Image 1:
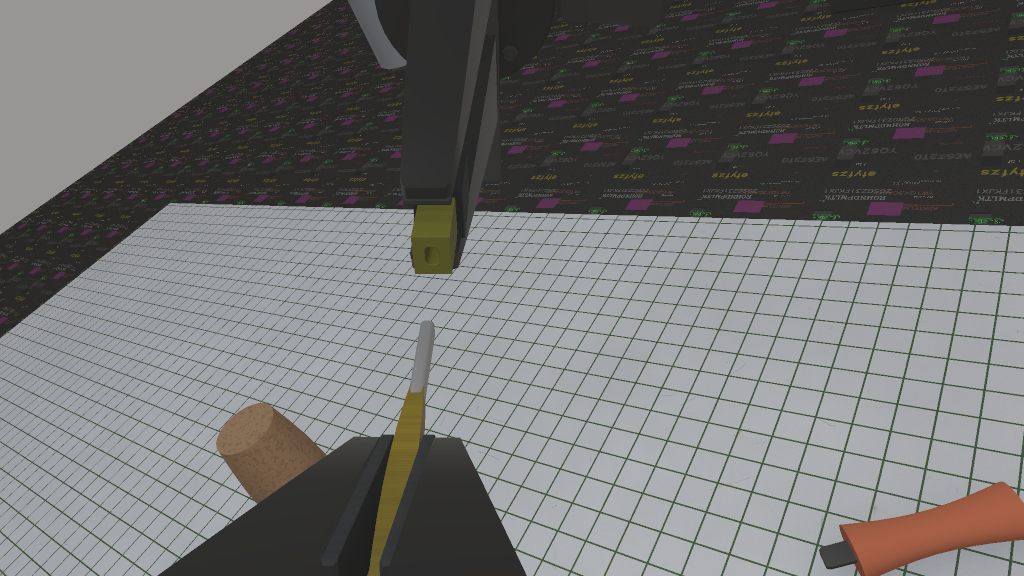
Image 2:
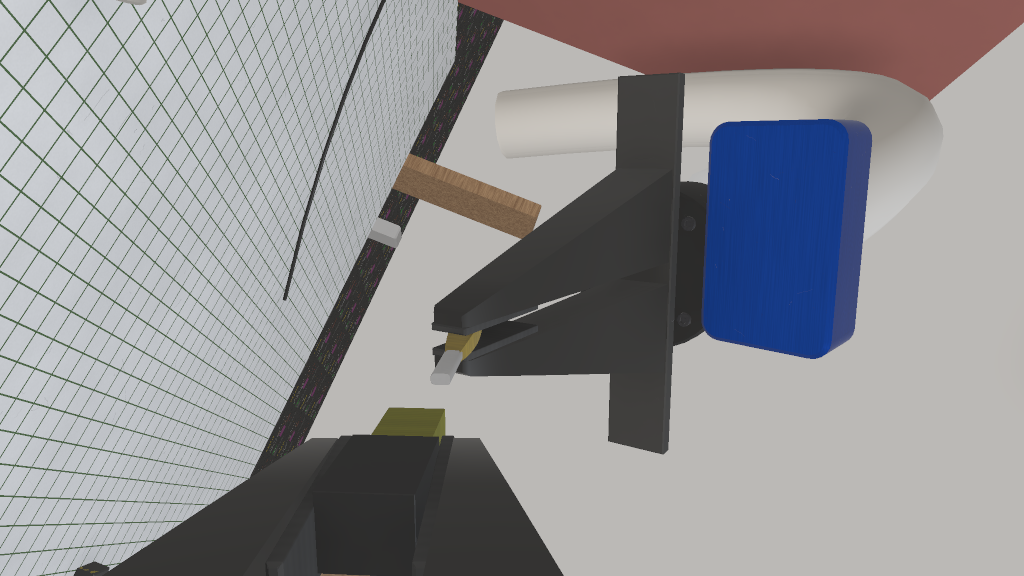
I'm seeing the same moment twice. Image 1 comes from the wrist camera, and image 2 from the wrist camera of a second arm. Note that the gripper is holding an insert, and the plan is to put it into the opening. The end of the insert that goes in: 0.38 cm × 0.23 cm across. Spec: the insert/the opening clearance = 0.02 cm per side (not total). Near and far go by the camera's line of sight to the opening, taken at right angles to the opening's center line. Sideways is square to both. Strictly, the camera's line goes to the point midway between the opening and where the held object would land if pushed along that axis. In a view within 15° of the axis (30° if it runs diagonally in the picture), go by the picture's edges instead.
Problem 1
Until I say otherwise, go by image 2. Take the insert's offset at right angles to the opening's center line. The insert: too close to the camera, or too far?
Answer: Too close

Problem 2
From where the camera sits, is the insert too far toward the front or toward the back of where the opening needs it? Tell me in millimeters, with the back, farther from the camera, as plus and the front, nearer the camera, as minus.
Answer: -1.4 mm
